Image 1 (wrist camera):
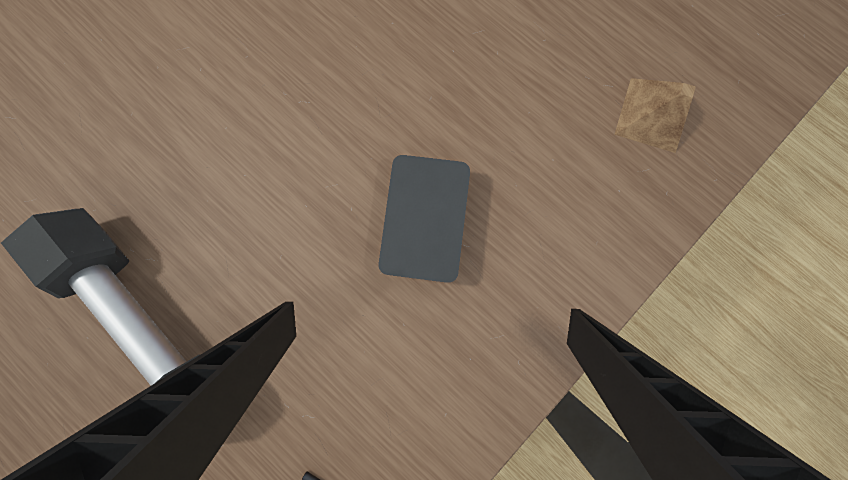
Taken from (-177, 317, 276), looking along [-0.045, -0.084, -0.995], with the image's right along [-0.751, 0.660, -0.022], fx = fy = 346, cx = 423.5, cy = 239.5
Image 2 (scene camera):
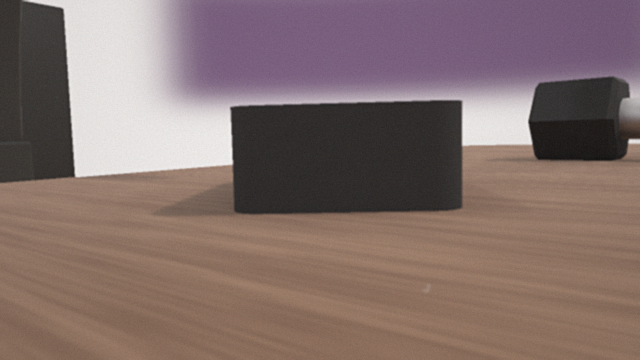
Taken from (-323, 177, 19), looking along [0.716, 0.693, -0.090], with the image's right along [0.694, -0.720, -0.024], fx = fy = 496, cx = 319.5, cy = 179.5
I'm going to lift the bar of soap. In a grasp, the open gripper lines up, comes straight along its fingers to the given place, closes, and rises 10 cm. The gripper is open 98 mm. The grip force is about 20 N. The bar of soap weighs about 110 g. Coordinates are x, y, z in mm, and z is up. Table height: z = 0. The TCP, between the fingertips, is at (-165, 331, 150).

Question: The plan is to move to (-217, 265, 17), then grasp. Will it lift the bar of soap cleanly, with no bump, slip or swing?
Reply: Yes.

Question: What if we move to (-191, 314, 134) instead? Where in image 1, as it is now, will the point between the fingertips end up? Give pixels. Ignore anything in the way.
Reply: (450, 244)

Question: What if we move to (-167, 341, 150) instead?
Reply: (454, 342)

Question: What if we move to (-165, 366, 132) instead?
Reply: (488, 383)

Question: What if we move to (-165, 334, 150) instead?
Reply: (436, 329)
